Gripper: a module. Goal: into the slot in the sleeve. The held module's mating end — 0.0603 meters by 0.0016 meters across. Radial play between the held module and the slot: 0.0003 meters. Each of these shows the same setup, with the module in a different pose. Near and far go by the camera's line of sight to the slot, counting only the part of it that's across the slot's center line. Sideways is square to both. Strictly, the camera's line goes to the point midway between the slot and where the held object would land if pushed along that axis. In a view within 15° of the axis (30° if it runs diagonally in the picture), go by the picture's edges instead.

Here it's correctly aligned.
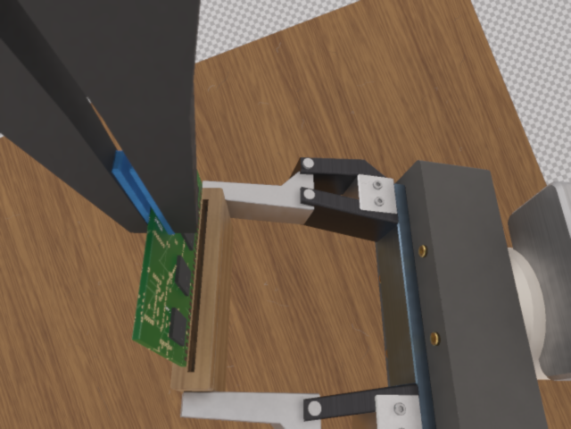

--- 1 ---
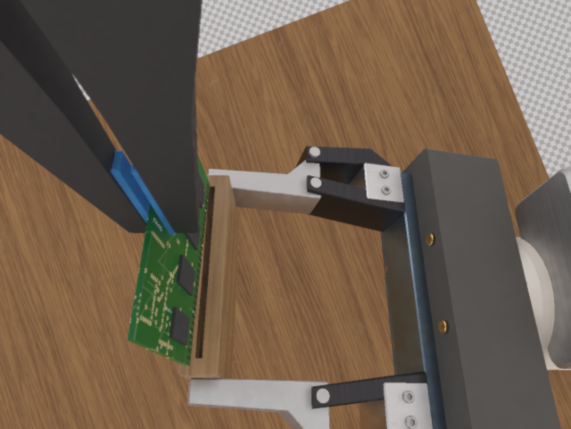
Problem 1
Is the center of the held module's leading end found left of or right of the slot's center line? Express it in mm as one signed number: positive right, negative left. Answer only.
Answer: -2.5

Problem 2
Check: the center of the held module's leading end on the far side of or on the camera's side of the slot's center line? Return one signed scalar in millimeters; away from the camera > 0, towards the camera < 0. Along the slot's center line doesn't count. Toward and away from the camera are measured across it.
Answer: -2.5

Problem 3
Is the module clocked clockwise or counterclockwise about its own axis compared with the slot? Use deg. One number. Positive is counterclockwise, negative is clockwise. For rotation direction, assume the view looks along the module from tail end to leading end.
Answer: -2

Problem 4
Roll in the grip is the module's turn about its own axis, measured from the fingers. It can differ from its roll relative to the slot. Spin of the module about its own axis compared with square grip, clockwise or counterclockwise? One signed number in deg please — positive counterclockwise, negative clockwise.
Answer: -2

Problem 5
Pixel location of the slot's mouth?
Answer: (206, 265)

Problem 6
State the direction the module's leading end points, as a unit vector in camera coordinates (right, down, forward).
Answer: [0.04, 0.42, 0.91]

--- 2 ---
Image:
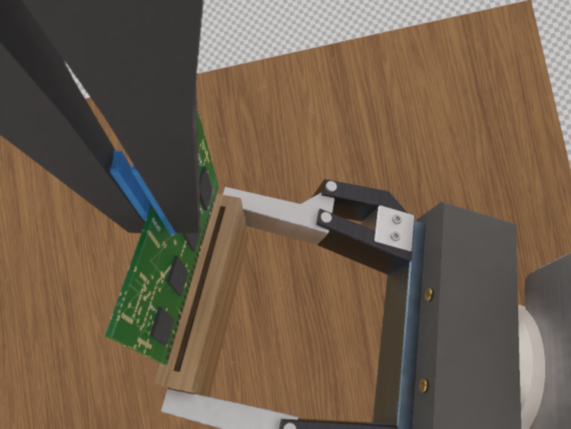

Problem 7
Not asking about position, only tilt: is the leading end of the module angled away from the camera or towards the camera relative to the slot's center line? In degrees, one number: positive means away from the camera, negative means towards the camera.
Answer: 0

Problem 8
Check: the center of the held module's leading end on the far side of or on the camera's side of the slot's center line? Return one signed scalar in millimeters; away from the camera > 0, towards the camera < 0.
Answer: -0.1

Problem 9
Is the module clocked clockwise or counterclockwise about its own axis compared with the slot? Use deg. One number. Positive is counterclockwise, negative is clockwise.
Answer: 0

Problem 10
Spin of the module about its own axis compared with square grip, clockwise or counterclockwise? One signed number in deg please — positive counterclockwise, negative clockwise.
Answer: -11

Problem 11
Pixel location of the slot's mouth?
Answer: (201, 282)

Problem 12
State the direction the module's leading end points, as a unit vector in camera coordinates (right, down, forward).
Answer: [0.00, 0.42, 0.91]

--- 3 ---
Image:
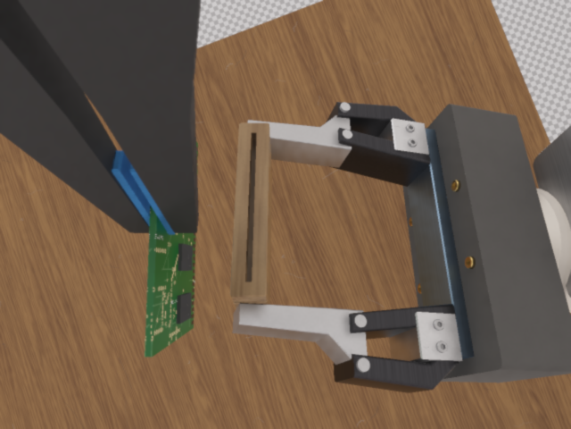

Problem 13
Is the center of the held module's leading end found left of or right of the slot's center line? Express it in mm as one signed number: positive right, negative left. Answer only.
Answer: -22.2

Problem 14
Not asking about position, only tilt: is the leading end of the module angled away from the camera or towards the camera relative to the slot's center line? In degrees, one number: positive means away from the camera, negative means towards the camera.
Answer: 18

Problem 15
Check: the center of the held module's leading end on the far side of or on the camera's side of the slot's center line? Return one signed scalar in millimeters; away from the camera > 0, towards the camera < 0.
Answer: -11.4

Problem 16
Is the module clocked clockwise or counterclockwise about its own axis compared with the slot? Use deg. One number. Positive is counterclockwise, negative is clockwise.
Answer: 0

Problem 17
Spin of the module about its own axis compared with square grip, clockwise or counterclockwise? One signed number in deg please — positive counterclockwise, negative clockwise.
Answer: 0

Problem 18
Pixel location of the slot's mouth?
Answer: (251, 201)

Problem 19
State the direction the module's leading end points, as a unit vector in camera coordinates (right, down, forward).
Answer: [-0.01, 0.12, 0.99]

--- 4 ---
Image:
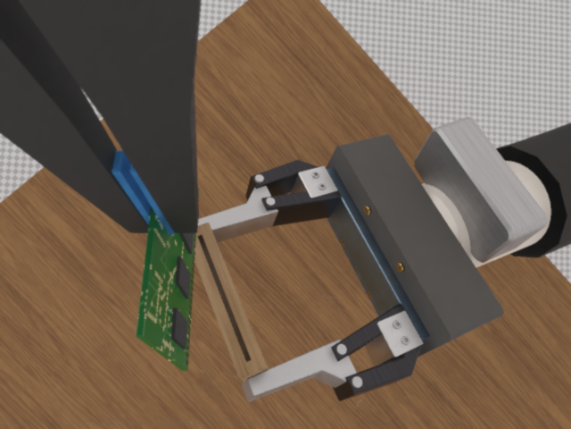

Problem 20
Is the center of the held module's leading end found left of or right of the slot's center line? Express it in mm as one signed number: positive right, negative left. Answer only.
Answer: -6.0

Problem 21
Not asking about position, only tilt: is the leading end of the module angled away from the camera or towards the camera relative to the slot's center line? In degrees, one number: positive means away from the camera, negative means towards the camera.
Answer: -2

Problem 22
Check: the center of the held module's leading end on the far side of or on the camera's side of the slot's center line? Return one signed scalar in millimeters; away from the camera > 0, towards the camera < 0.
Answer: -4.9

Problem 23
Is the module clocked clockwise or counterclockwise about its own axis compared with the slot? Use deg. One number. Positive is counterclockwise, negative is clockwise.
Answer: -22

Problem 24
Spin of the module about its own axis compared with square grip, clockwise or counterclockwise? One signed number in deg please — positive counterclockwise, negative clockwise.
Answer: 2

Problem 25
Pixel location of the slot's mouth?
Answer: (222, 294)

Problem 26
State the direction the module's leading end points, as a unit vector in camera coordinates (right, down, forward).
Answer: [-0.01, 0.46, 0.89]

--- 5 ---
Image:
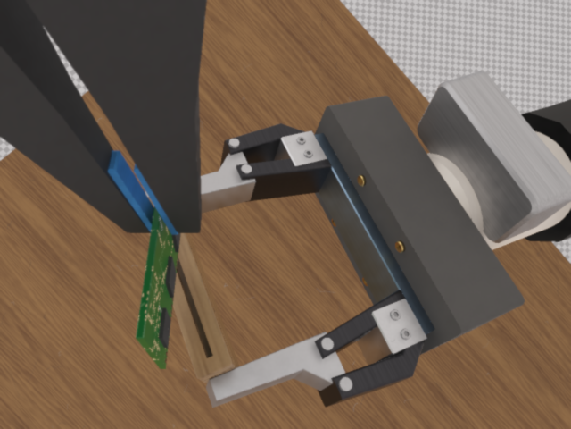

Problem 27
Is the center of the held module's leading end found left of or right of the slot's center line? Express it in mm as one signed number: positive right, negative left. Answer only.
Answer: 1.5

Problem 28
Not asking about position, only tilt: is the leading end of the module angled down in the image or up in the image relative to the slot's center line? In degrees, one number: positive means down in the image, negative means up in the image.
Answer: 1

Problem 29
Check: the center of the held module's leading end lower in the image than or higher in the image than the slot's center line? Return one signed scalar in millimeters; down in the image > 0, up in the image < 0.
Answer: 3.3

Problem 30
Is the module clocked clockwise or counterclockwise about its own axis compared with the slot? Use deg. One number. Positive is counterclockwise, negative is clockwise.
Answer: -24

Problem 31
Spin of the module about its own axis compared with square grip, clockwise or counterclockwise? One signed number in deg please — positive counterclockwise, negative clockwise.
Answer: 0

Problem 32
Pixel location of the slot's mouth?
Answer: (181, 275)

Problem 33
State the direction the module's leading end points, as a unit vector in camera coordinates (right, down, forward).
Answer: [-0.14, 0.44, 0.89]

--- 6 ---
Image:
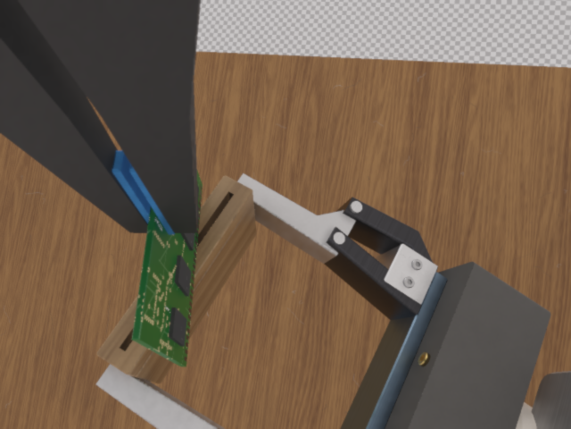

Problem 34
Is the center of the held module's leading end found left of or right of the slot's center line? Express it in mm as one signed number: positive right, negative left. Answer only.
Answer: 2.8

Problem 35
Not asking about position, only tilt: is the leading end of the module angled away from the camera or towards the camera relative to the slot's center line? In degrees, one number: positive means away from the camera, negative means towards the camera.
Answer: -1

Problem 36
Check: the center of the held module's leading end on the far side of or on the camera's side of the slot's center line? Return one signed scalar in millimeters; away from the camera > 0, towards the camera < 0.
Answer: -3.5

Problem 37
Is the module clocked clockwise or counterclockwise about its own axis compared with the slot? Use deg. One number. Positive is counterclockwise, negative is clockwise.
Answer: 29

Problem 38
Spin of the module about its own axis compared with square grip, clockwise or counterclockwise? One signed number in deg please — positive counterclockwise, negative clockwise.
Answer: 0

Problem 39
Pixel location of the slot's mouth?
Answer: (180, 265)

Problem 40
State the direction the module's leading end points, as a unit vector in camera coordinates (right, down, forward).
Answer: [0.00, 0.42, 0.91]

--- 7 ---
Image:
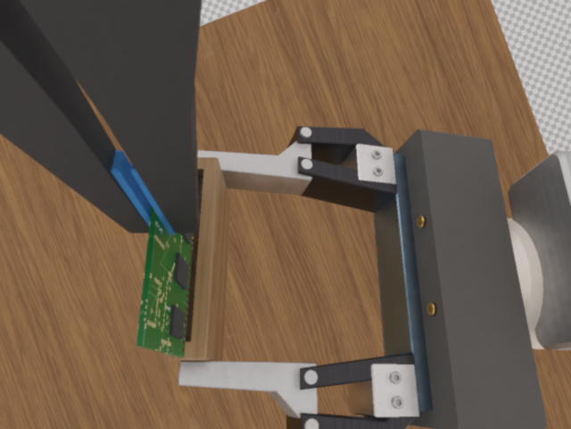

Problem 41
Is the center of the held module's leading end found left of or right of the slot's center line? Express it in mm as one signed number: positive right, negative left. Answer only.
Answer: -0.2

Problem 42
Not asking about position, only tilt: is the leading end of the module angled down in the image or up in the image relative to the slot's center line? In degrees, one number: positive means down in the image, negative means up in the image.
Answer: -1

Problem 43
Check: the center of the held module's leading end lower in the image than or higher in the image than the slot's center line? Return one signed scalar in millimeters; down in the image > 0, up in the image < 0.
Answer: 5.3

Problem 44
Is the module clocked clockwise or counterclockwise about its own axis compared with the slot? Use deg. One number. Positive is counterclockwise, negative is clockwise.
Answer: 0

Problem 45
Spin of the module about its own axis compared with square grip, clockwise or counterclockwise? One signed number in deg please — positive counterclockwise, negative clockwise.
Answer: 0

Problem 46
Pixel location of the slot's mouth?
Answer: (194, 249)

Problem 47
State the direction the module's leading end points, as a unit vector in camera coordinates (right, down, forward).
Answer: [-0.03, 0.35, 0.94]
